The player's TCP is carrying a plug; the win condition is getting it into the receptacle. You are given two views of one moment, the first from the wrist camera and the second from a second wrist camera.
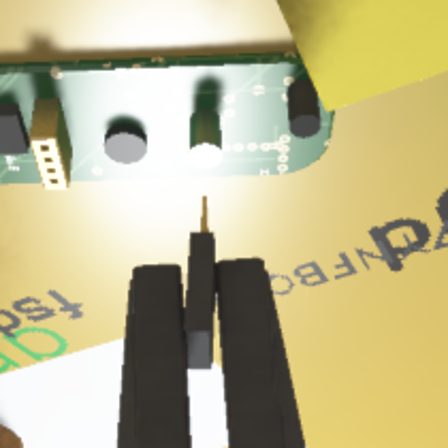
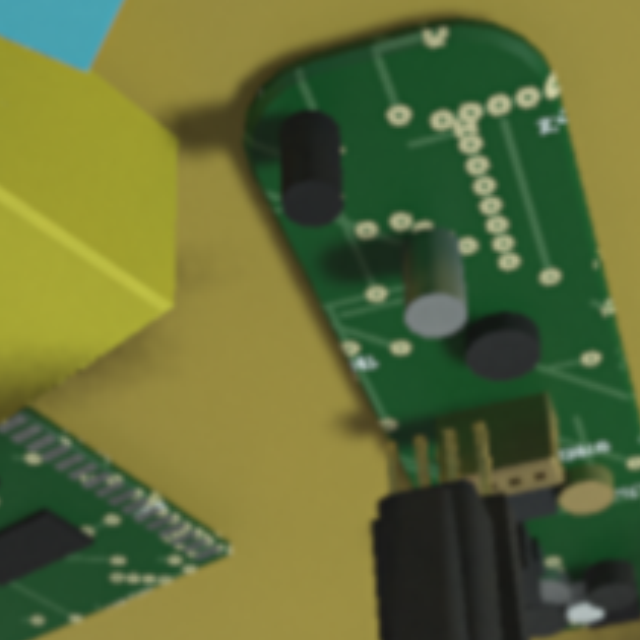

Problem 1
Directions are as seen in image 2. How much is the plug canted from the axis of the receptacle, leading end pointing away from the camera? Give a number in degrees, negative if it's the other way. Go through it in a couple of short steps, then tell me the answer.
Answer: If it were straight, the plug would be seen about 53° from end-on
It's seen about 56° from end-on
Its rear end leans 56 - 53 = 3° away from the camera, so its leading end points towards the camera
=> -3
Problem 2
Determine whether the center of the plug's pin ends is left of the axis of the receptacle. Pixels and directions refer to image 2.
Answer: Yes
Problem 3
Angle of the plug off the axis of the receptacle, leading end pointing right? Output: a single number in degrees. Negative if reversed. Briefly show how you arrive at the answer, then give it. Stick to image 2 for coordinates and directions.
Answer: Leading end at [434, 435]
10 mm back along its center line: [444, 539]
If it were straight, that would be at [442, 536]
The difference has a component of 1.6 px right
At about 12.53 px/mm, that's 1.6 / 12.53 = 0.1 mm
Its rear end leans asin(0.1 / 10) = 1° that way, so its leading end points left
=> -1
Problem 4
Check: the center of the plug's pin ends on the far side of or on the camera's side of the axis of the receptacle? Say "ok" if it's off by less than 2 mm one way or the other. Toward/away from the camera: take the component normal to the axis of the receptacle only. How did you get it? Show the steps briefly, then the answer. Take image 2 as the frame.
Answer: Image 2: leading end at [434, 435], receptacle at [502, 485]
Image 1: leading end at [205, 213], receptacle at [49, 165]
Let g be the gap along the axis, d the offset away from image 2's camera, and s the offset to the right in image 2
s ≈ -5.7 mm
In image 2 it looks -4.7 mm out along the axis: 0.82 g + 0.58 d + 0.01 s = -4.7
In image 1 it looks 23.9 mm across the axis (right is positive): -1.0 d + 0.08 s = 23.9
Solving: g = 11.6 mm, d = -24.4 mm
=> Camera's side
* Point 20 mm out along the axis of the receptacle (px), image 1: [38, 266]
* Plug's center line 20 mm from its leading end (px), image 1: [200, 325]
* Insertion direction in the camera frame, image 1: [0.00, -0.87, 0.49]
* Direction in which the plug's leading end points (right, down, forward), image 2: [-0.08, -0.91, 0.41]
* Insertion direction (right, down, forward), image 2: [-0.06, -0.89, 0.46]
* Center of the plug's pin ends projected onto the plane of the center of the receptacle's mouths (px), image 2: [426, 327]
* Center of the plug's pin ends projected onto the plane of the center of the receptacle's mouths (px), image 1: [204, 156]
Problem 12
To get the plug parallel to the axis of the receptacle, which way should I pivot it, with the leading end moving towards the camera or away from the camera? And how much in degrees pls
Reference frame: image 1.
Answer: Away, 1 deg
